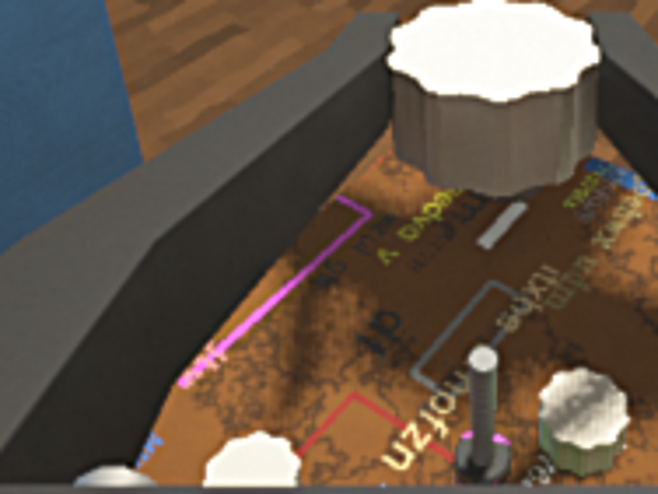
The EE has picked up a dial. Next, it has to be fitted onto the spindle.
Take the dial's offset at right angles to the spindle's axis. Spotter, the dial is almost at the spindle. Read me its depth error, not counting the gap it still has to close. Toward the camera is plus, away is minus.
+7.7 mm
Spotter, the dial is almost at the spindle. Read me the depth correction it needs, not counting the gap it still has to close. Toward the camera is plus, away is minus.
-7.7 mm
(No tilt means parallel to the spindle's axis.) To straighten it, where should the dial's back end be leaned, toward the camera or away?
It should be leaned toward the camera.
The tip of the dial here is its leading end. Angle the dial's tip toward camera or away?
away
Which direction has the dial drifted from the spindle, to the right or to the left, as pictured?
It has drifted to the right.
